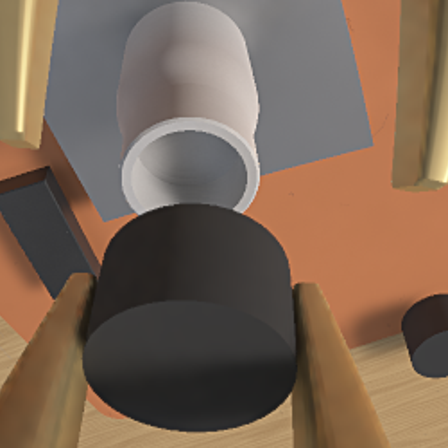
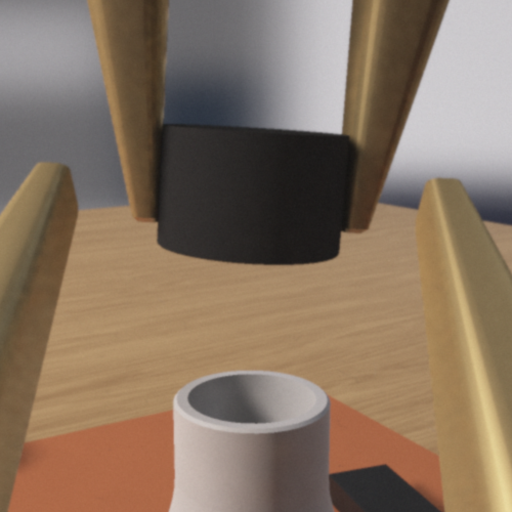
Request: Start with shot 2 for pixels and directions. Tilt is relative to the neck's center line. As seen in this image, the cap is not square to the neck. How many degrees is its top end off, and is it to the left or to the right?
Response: 4 degrees, to the right
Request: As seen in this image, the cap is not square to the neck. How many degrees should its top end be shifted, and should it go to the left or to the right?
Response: 4 degrees, to the left
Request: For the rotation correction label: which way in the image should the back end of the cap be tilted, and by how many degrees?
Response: Left, 4°
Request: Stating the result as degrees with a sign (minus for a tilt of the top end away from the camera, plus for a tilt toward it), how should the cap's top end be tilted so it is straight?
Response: +2°
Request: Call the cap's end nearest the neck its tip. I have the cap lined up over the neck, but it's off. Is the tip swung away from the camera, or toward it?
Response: Toward the camera.
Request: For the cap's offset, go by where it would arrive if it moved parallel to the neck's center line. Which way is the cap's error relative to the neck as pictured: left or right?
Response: Left
